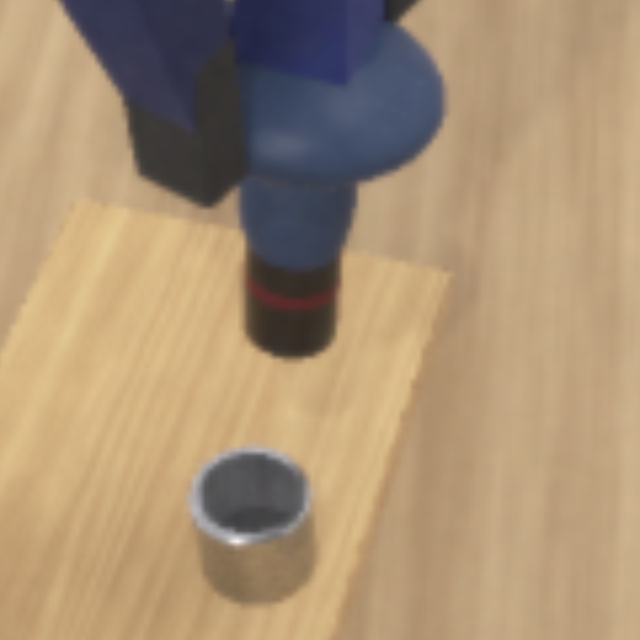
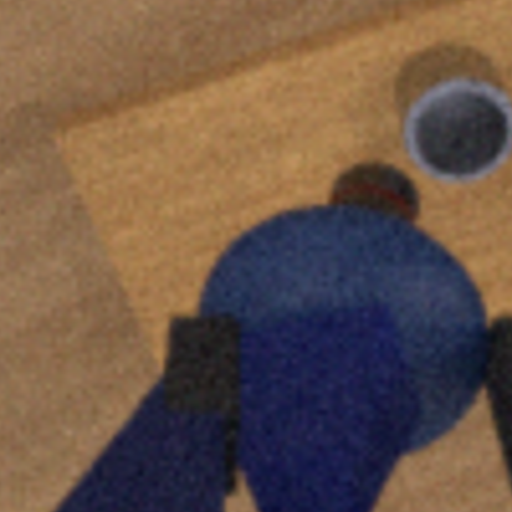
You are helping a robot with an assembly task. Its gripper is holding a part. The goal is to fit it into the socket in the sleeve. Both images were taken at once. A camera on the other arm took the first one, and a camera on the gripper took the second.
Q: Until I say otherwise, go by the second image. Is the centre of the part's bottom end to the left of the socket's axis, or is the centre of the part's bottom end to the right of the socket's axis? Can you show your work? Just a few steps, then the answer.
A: Leading end at (375, 200), socket at (461, 133)
Gap along the axis ≈ 18.6 mm
Pushed straight in, it lands at (365, 143)
Its miss has a component of 95.4 px to the left
Scale that way ≈ 6.72 px/mm
Offset = 95.4 / 6.72 = 14.2 mm
=> left
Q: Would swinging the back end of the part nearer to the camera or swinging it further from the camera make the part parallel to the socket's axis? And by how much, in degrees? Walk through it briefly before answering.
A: Leading end at (375, 200)
50 mm back along its center line: (323, 411)
If it were straight, that would be at (412, 419)
The difference has a component of 22.0 px nearer to the camera
At about 7.75 px/mm, that's 22.0 / 7.75 = 2.8 mm
Its back end leans asin(2.8 / 50) = 3° that way, so its leading end points further from the camera
=> further, 3 deg
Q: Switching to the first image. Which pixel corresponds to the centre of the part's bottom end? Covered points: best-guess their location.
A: (289, 330)
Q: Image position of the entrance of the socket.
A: (249, 492)
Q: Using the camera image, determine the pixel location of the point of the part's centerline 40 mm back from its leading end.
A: (304, 52)
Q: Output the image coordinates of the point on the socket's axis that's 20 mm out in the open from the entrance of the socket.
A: (235, 397)
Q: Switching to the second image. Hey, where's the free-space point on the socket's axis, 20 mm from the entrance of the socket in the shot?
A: (481, 194)
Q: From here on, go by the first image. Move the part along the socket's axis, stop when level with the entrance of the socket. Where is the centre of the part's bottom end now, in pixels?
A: (298, 420)
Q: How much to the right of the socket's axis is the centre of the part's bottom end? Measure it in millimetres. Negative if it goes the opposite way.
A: +8.2
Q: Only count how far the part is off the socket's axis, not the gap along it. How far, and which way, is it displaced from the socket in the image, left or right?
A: 8.2 mm right
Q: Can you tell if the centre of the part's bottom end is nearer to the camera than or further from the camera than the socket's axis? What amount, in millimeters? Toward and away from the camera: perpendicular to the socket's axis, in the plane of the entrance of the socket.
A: further, 11.8 mm
